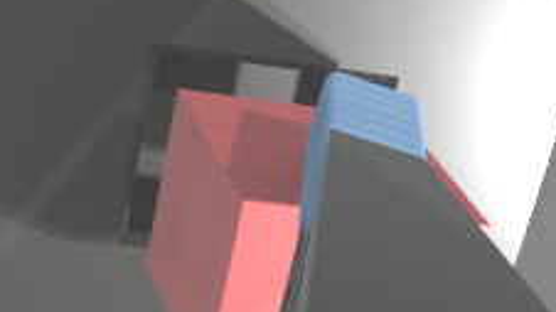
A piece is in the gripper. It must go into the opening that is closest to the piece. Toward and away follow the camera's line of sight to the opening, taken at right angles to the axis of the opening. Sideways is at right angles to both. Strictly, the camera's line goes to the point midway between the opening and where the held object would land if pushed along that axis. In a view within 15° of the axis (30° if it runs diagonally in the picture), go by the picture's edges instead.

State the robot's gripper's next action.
It's lined up and straight, so push it straight in.

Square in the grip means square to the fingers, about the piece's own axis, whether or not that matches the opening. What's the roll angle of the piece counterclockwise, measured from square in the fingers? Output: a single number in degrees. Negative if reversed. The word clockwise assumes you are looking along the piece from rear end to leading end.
5
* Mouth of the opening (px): (256, 161)
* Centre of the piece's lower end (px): (272, 190)
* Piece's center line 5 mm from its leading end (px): (286, 211)
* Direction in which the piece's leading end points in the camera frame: [-0.32, -0.58, 0.75]
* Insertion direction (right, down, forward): [-0.32, -0.59, 0.75]
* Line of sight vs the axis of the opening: 28°
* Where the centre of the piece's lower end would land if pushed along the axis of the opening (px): (255, 162)
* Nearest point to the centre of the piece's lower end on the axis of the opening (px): (274, 189)
